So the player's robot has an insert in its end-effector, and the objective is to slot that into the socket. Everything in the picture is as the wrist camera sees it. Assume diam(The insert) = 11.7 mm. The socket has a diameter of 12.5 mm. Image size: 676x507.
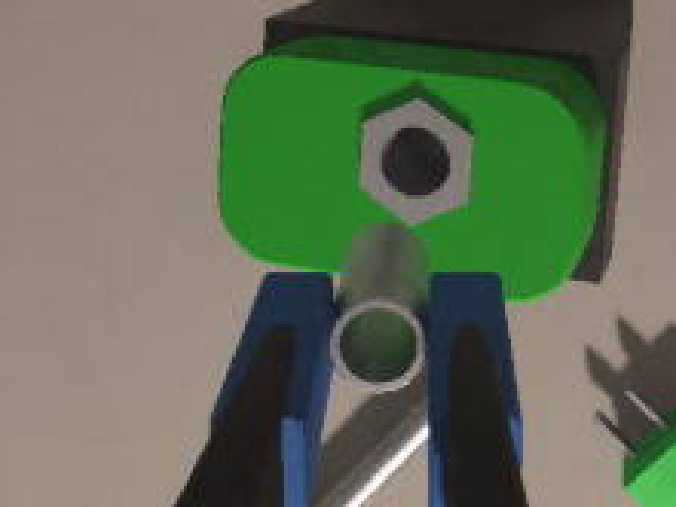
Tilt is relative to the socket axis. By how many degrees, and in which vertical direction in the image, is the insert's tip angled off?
2° up
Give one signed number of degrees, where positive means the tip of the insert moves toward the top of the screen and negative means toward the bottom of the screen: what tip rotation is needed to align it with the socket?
-2
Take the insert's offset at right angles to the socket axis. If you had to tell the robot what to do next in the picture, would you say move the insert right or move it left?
I'd say move it left.
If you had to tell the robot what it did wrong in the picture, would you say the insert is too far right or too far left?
I'd say it's too far right.
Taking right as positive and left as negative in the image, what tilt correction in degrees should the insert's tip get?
15°
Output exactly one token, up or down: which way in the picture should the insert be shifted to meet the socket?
up
